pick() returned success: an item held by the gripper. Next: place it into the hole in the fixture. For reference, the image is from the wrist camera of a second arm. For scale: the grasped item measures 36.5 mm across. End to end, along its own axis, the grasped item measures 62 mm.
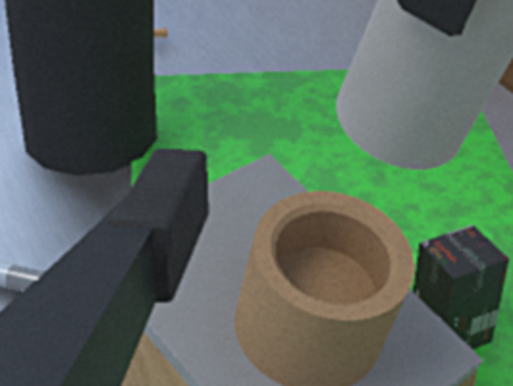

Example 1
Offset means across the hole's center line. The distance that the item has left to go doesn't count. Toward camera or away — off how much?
8.3 mm toward the camera.
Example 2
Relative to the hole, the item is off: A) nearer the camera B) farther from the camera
A
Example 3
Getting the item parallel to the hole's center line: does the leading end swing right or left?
right
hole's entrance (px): (334, 252)
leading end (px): (399, 119)
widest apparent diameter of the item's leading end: 132 px
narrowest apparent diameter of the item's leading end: 86 px
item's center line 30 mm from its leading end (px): (439, 38)
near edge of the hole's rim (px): (318, 295)
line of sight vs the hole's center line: 41 degrees
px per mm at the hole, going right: 3.0
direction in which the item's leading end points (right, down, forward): [-0.26, 0.64, 0.73]
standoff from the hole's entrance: 7.06 cm
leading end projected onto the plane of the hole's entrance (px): (342, 275)
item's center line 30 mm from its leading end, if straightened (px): (430, 34)
